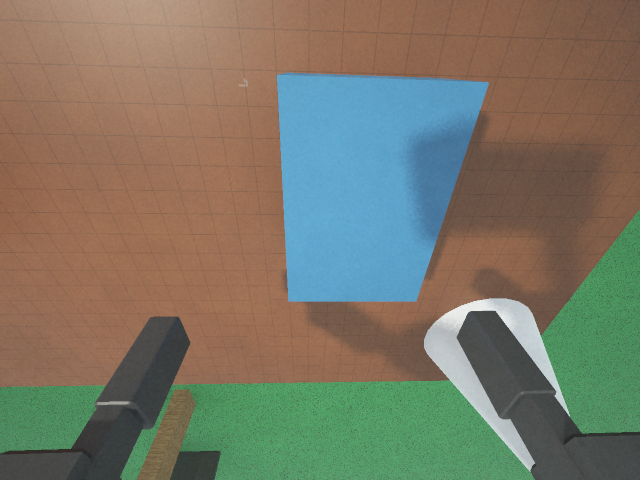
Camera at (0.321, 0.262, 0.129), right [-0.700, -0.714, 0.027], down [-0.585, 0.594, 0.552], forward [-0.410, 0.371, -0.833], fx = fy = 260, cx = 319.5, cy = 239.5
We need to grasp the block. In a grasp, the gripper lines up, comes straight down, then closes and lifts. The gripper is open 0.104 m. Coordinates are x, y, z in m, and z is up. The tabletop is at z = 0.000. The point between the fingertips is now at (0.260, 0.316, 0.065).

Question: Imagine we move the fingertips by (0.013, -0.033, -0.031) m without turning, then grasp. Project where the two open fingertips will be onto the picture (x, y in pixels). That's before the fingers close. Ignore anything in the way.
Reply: (231, 212) and (484, 210)

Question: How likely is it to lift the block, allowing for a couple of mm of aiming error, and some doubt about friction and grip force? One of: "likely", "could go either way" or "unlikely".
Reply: likely

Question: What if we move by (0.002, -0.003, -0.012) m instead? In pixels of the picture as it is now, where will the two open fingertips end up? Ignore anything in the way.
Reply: (198, 299) and (452, 295)

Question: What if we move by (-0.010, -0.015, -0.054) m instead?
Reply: (256, 241) and (446, 239)
